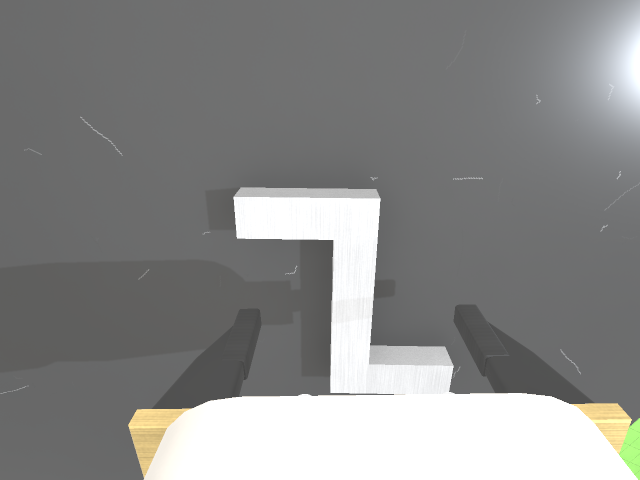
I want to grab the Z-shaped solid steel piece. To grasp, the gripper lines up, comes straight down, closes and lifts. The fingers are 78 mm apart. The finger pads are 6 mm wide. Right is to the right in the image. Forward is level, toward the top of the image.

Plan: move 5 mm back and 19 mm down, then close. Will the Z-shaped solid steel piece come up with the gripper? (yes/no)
yes
